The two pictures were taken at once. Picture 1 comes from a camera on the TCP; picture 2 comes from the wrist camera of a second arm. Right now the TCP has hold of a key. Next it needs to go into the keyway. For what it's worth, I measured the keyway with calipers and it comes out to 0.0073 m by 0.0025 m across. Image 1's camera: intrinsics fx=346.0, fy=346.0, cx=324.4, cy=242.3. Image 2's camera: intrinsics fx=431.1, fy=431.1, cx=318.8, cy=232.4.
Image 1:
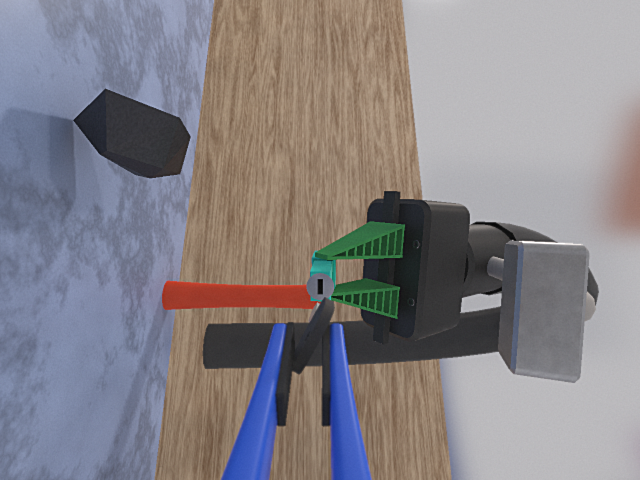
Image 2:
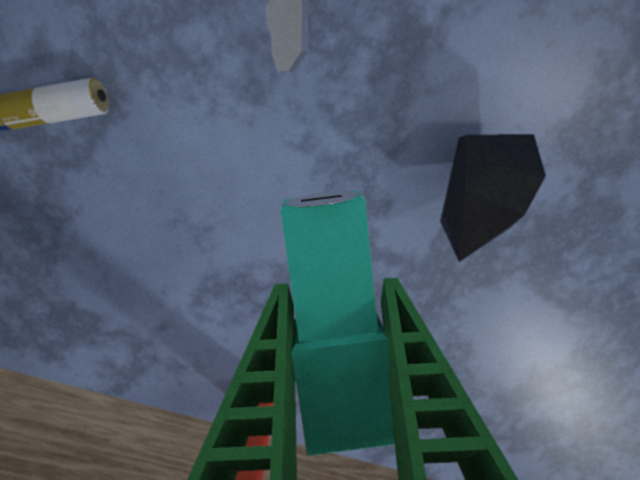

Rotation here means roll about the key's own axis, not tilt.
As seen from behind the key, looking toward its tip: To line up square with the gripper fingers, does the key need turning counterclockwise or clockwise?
Counterclockwise
